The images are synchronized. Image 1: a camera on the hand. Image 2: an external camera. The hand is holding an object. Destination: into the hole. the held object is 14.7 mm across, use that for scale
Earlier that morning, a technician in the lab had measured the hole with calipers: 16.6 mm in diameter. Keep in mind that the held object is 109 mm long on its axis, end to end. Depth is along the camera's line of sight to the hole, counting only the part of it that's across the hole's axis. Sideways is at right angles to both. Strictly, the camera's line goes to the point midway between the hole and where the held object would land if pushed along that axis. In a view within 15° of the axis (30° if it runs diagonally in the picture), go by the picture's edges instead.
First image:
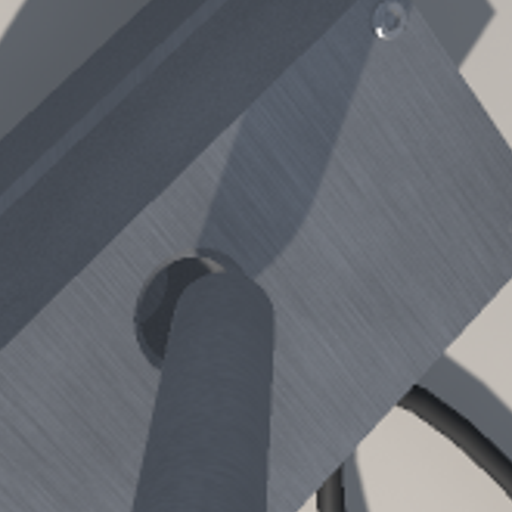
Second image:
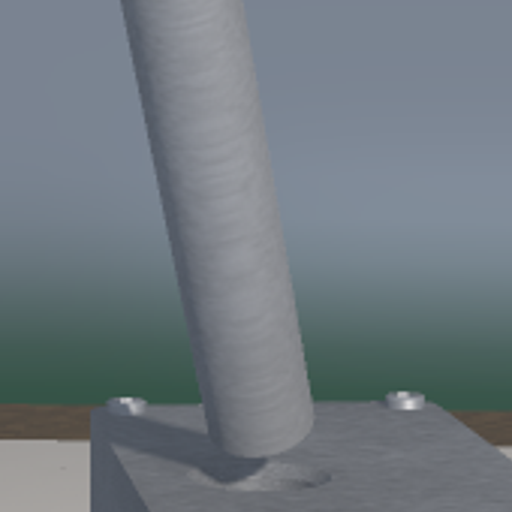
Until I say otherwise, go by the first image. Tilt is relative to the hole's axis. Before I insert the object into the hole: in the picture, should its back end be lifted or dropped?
Lifted

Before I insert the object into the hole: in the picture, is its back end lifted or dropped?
Dropped

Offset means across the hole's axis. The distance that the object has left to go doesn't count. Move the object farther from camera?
No

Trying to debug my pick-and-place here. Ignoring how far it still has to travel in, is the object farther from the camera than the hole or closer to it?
Farther

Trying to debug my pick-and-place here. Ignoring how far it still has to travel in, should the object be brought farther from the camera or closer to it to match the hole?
Closer

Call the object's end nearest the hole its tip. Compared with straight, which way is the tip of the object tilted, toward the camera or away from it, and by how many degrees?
Away from the camera, 24.5°

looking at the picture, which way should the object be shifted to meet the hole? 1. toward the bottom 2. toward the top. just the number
1

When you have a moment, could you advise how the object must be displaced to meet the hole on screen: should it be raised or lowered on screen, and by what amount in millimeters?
Lowered, 1 mm
